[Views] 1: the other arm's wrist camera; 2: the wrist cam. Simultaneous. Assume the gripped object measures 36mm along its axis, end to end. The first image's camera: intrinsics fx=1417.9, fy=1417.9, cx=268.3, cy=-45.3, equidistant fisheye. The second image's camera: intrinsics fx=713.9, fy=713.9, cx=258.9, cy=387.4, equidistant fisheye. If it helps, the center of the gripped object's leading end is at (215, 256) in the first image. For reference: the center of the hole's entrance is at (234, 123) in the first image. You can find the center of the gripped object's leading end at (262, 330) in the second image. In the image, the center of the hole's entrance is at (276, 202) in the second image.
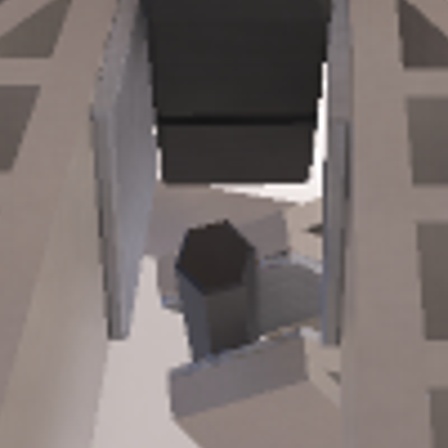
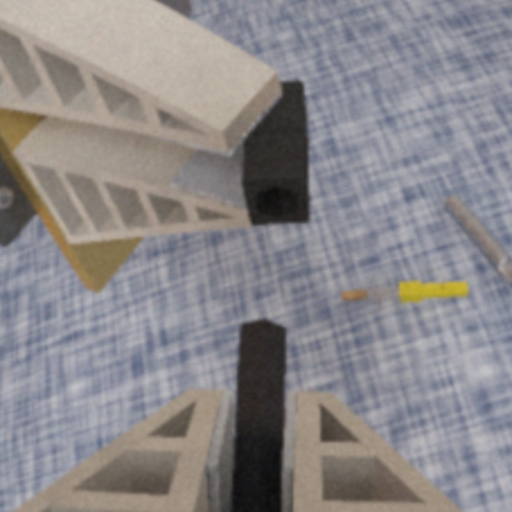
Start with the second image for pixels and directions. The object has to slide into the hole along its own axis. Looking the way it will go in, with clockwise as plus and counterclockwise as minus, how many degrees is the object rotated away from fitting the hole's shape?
+13°
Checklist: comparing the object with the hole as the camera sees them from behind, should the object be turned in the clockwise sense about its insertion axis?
No
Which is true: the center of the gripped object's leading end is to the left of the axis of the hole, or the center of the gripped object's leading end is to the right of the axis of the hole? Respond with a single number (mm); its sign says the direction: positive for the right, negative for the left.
-1.6
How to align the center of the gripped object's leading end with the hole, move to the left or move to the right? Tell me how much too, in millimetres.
Right, 1.6 mm
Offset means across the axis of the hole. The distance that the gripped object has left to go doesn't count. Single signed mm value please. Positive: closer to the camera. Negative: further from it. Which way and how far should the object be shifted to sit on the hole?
1.8
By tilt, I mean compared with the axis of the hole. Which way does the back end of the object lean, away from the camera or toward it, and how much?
Toward the camera, 2 degrees.
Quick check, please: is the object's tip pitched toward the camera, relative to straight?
No
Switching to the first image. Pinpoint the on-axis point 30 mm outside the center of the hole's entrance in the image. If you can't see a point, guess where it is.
(233, 270)
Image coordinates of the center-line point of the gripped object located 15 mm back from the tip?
(221, 311)
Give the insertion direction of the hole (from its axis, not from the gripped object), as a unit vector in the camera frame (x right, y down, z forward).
[0.03, -0.54, -0.84]
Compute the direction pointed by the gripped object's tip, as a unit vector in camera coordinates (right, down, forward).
[0.00, -0.53, -0.85]
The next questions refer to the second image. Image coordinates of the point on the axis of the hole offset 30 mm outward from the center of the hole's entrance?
(273, 381)
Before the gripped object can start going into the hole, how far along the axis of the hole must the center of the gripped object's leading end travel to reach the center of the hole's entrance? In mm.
21.4 mm
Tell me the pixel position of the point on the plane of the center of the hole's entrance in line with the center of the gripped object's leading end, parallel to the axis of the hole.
(266, 209)
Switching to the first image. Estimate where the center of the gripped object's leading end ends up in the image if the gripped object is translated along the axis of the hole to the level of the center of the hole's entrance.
(212, 147)
